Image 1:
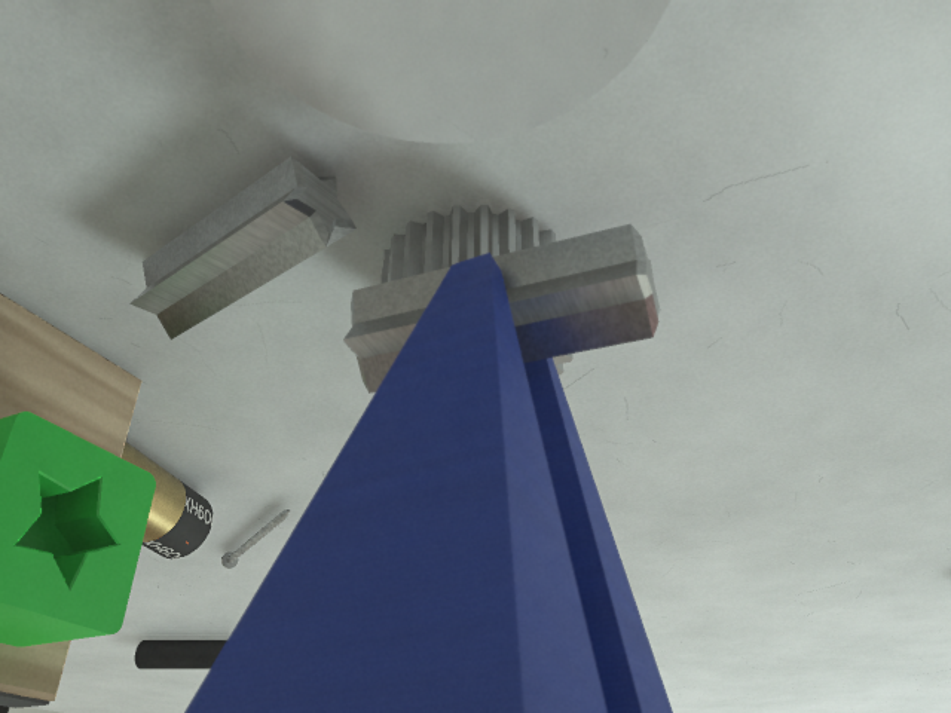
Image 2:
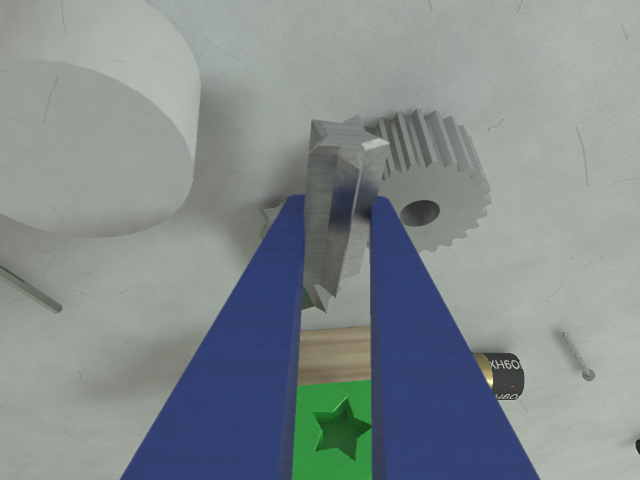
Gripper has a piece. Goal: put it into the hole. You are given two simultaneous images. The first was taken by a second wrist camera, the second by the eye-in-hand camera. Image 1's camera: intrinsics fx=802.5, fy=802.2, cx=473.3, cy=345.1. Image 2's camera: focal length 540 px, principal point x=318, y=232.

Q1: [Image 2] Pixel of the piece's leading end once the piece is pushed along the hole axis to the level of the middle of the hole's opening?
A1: x=325, y=373

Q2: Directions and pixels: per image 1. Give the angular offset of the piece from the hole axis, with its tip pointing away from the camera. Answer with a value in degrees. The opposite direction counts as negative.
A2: -4

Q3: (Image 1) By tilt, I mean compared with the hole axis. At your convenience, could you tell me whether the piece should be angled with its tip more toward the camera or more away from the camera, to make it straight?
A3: Away

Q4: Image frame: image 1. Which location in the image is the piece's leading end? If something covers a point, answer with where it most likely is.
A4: x=362, y=343

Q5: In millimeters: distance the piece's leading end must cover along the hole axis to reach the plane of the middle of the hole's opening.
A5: 60.1 mm

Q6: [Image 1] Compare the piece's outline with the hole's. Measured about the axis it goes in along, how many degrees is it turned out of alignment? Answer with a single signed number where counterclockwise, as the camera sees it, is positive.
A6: -7 degrees

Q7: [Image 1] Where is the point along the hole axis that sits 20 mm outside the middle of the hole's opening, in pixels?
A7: x=157, y=506

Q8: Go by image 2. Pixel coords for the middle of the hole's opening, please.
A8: x=340, y=428

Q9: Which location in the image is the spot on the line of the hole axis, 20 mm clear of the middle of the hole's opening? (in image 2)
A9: x=341, y=404

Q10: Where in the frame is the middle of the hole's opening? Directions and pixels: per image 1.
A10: x=71, y=524

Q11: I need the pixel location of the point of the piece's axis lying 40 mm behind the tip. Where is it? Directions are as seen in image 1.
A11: x=613, y=289

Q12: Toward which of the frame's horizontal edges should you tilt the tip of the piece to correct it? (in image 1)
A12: Toward the bottom edge

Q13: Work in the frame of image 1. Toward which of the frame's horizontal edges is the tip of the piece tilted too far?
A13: Toward the top edge

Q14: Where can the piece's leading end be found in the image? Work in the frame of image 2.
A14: x=325, y=272

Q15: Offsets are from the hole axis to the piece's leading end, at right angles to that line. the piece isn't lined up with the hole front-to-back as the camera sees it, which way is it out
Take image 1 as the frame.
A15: back, away from the camera

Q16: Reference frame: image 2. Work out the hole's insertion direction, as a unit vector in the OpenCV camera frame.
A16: [0.01, 0.63, 0.78]

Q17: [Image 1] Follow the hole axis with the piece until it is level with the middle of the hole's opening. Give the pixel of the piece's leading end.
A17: x=86, y=420

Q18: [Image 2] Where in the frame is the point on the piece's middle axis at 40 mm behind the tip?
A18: x=343, y=156

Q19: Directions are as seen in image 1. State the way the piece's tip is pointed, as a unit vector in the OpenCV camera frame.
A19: [-0.93, 0.19, 0.30]

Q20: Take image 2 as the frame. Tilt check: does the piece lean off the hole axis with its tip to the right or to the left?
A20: Left

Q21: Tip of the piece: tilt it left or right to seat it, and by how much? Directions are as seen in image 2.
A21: Right by 5°
